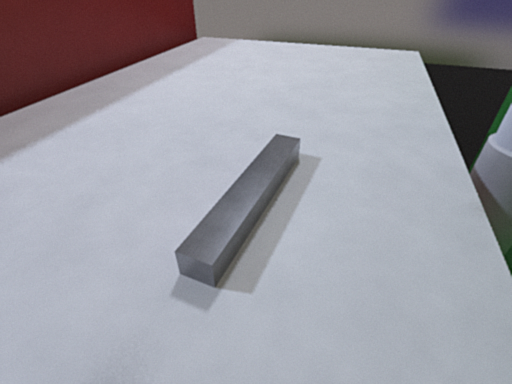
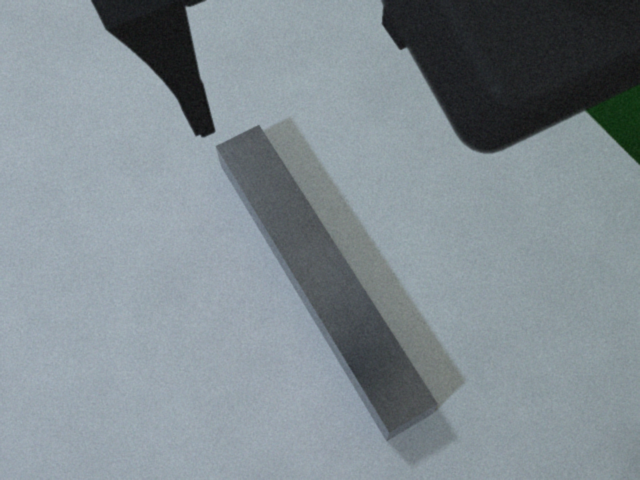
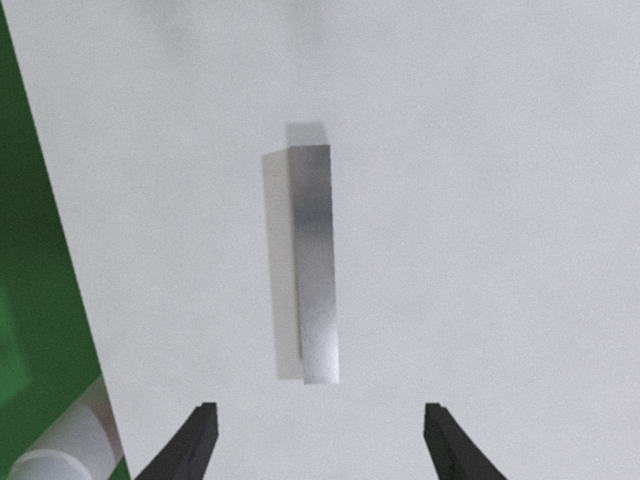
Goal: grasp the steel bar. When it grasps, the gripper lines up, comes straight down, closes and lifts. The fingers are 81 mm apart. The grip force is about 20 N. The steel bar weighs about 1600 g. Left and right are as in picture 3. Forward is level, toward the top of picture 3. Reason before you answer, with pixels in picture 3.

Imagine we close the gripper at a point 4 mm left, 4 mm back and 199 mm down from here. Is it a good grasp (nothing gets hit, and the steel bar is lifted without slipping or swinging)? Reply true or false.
Open fingertips: (270, 276) and (363, 276)
Their height above the table: 37 mm
Way in: clear.
Between the pads: nothing. They close 9 mm short of it.
Answer: false
